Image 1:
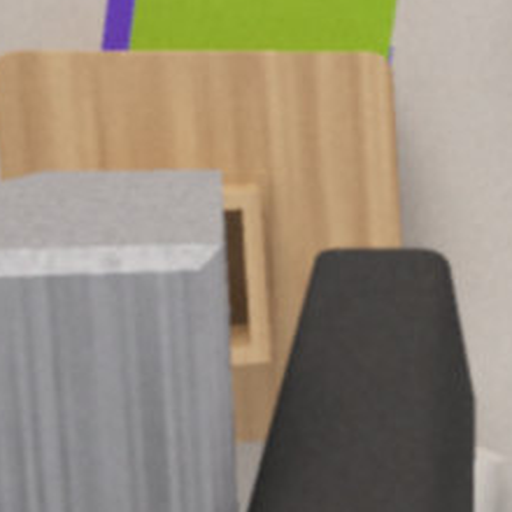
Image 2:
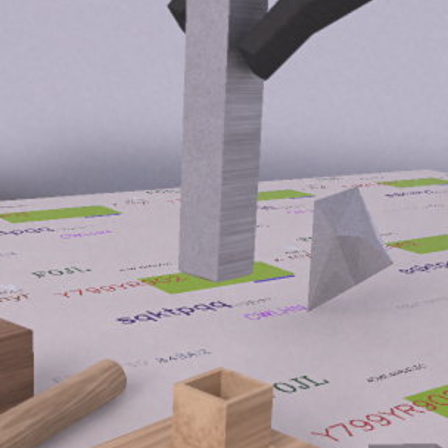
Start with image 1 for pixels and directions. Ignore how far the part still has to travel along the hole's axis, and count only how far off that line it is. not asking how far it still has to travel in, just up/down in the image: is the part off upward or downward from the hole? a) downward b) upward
b
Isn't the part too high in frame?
Yes
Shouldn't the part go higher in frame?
No
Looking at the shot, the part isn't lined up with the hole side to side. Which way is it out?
Left
